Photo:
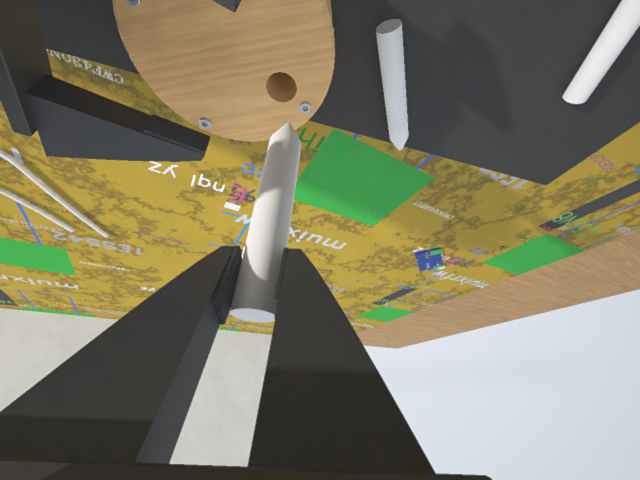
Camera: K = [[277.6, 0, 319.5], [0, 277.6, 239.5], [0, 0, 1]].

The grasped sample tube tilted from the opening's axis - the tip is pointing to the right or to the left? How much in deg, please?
5° right

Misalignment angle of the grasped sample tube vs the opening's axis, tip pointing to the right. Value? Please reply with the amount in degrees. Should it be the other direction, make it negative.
5

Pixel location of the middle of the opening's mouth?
[281, 87]

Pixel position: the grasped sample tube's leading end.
[288, 126]

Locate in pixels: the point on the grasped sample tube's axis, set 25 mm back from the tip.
[282, 161]

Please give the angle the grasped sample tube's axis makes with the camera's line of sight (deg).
37

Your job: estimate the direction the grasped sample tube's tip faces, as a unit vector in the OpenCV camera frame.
[0.06, -0.85, 0.52]

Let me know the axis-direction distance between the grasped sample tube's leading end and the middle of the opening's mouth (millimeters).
32.9

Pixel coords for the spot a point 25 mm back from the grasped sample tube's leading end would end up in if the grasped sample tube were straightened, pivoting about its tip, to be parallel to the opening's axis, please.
[286, 161]
